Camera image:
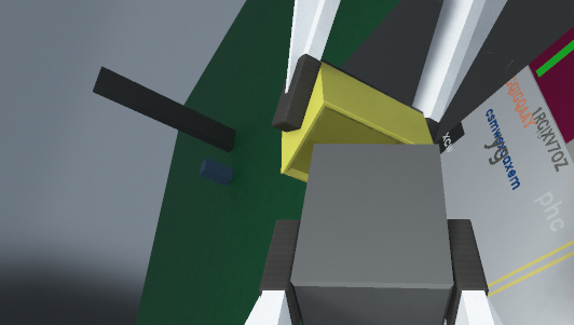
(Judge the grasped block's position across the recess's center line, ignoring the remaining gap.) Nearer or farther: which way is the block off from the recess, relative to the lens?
Nearer

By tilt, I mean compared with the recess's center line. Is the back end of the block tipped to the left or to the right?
left

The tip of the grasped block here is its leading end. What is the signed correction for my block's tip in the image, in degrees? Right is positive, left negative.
-8.3°

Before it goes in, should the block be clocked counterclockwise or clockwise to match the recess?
clockwise

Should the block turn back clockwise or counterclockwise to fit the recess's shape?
clockwise

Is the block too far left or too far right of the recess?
right

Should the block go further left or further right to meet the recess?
left

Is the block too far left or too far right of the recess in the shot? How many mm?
Right, 5.3 mm
